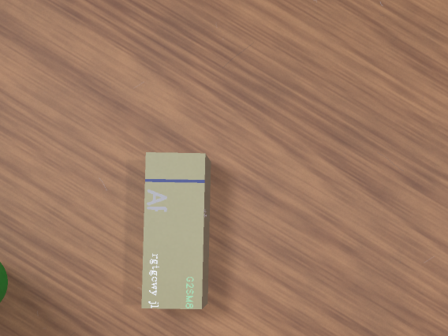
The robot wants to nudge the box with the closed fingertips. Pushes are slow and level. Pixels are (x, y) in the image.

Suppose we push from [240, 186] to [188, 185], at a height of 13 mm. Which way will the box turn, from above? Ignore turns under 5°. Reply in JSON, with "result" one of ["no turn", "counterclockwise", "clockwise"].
{"result": "counterclockwise"}
